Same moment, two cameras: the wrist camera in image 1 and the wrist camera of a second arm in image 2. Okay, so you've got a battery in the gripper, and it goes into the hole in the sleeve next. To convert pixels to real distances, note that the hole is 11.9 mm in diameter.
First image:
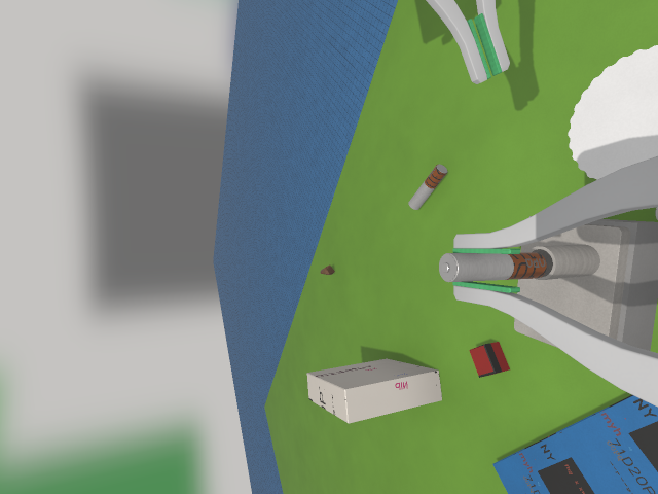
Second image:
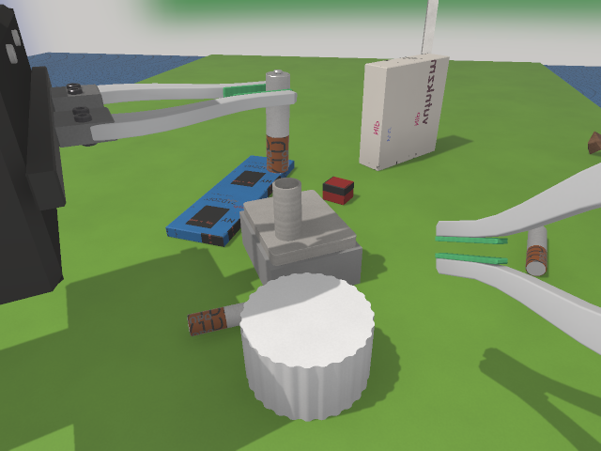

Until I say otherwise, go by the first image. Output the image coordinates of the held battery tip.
(535, 265)
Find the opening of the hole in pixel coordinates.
(539, 263)
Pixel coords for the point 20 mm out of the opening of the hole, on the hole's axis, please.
(505, 265)
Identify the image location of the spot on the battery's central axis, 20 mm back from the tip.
(497, 266)
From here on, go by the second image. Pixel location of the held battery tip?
(277, 169)
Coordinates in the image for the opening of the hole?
(286, 183)
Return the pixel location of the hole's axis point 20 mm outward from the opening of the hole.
(285, 144)
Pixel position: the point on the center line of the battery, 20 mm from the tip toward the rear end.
(277, 128)
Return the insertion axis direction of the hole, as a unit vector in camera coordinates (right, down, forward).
[0.02, 0.86, 0.52]
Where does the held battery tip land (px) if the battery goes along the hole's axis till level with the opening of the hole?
(278, 185)
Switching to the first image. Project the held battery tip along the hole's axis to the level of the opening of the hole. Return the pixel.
(549, 264)
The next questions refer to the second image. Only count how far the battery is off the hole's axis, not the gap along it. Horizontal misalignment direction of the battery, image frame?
left
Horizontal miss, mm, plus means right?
-4 mm
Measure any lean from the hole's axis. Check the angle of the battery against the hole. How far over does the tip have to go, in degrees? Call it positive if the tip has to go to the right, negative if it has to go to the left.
+2.8°
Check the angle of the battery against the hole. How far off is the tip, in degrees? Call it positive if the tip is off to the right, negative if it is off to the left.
-2.8°
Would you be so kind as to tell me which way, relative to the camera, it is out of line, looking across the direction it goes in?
Toward the camera
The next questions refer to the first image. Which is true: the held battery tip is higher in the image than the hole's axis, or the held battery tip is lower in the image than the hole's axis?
lower
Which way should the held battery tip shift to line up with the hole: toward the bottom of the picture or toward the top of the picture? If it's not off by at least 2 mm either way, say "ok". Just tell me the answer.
ok
